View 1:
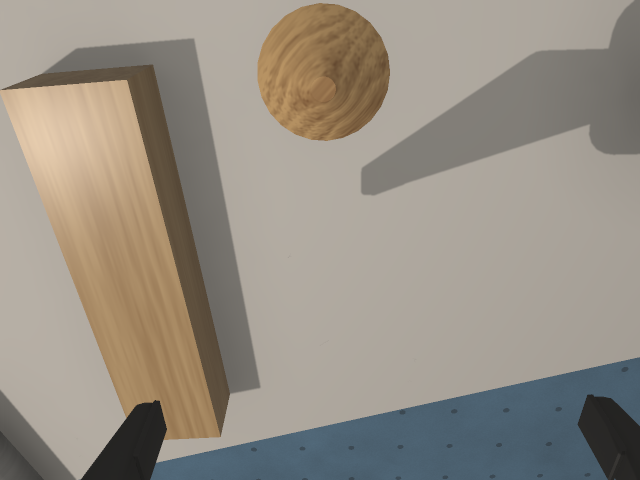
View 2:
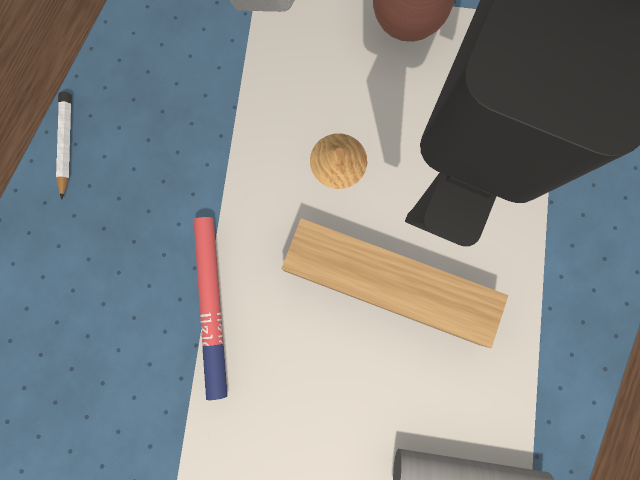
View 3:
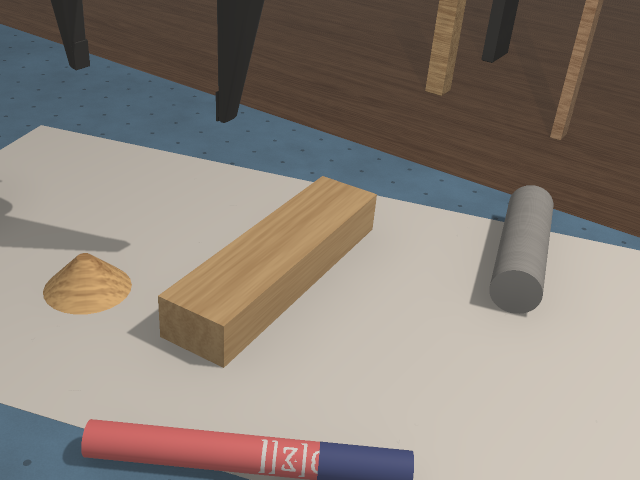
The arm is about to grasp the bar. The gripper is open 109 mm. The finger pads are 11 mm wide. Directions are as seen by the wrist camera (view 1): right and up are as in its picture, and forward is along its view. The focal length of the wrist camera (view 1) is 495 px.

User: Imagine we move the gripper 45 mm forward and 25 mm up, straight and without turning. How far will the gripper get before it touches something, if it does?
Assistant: All the way

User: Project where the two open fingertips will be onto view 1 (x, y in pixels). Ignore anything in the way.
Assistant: [205, 298] and [514, 292]

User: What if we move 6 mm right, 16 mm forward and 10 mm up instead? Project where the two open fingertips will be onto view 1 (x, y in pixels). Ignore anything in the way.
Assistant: [201, 362] and [573, 356]
